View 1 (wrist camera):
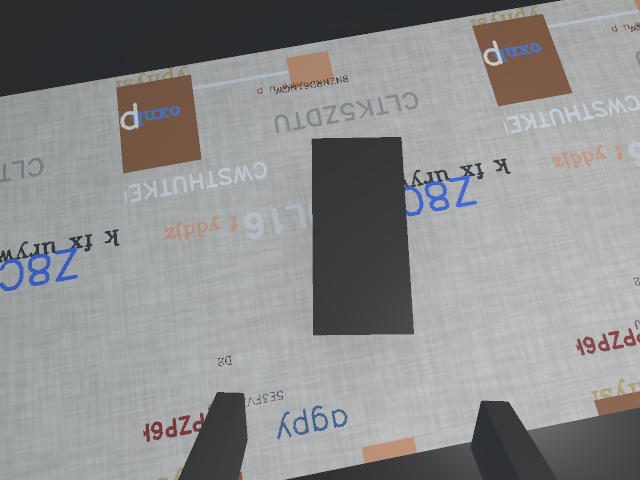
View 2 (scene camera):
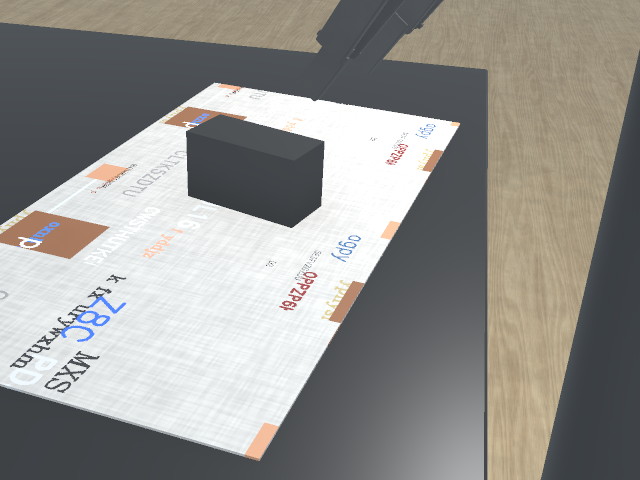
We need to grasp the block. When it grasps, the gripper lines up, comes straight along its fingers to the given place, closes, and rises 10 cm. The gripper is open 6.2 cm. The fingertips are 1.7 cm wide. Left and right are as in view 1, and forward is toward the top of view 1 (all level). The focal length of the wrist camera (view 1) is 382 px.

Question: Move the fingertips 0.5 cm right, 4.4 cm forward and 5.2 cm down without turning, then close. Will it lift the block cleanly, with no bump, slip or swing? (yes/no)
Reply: no

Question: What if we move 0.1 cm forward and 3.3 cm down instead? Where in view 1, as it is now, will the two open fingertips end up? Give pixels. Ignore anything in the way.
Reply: [265, 391] and [439, 397]

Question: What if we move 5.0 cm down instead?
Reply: [272, 388] and [428, 393]

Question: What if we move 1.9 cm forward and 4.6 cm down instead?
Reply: [271, 339] and [426, 344]

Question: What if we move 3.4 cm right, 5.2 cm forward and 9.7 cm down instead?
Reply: [347, 273] and [460, 276]

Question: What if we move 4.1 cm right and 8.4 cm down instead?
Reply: [365, 377] and [494, 381]

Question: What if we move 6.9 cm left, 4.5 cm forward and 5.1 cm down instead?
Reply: [116, 276] and [259, 280]

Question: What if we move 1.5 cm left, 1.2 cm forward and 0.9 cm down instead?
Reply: [203, 368] and [410, 374]
